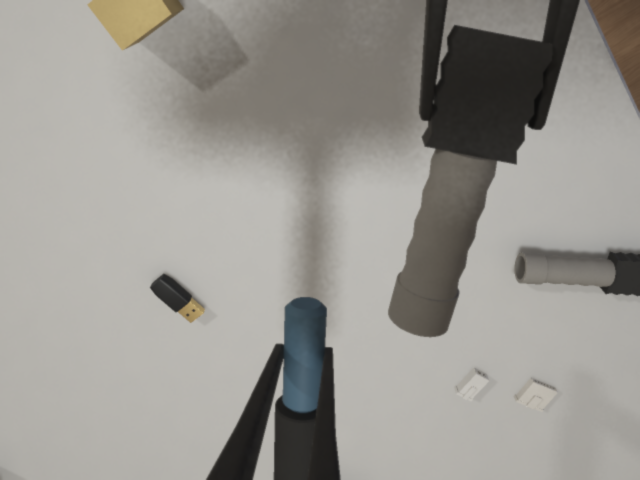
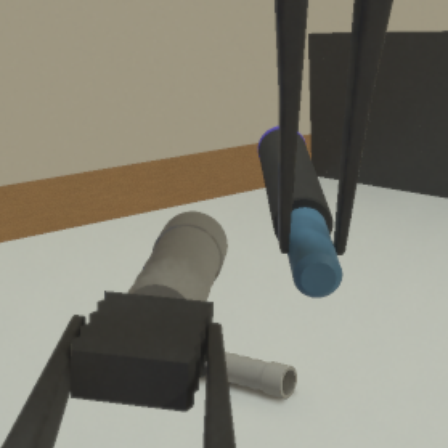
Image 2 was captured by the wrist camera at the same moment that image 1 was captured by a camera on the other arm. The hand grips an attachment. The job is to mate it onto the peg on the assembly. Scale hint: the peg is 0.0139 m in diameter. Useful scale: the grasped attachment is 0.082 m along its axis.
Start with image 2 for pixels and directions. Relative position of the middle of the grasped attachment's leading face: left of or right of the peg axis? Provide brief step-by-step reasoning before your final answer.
Leading end at (193, 243), peg at (318, 278)
Gap along the axis ≈ 1.6 mm
Pushed straight on, it lands at (194, 241)
Its miss has a component of 118.1 px left
Scale that way ≈ 3.63 px/mm
Offset = 118.1 / 3.63 = 32.5 mm
Answer: left
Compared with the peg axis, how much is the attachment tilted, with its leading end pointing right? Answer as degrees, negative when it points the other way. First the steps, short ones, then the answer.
Leading end at (193, 243)
50 mm back along its center line: (160, 313)
If it were straight, that would be at (192, 336)
The difference has a component of 27.7 px left
At about 4.54 px/mm, that's 27.7 / 4.54 = 6.1 mm
Its rear end leans asin(6.1 / 50) = 7° that way, so its leading end points right
Answer: 7
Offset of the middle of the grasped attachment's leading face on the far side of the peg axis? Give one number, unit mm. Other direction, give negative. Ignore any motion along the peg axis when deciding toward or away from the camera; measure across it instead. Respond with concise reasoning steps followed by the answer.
Image 2: leading end at (193, 243), peg at (318, 278)
Image 1: leading end at (417, 319), peg at (306, 303)
Let g be the gap along the axis, d the offset away from image 2's camera, and s the offset to the right in image 2
s ≈ -32.5 mm
In image 2 it looks -17.5 mm out along the axis: 0.45 g + 0.88 d + 0.13 s = -17.5
In image 1 it looks -3.9 mm out along the axis: 0.91 g + 0.42 d - 0.04 s = -3.9
Solving: g = 1.6 mm, d = -15.9 mm
Answer: -15.9
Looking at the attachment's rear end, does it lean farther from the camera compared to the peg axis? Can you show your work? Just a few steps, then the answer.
Leading end at (193, 243)
50 mm back along its center line: (160, 313)
If it were straight, that would be at (192, 336)
The difference has a component of 24.7 px closer to the camera
At about 4.08 px/mm, that's 24.7 / 4.08 = 6.1 mm
Its rear end leans asin(6.1 / 50) = 7° that way, so its leading end points farther from the camera
Answer: no
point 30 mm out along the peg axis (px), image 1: (309, 213)
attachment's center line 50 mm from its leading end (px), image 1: (464, 162)
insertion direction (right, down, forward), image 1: [-0.04, 0.95, 0.31]
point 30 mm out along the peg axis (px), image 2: (333, 333)
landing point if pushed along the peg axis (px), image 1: (417, 324)
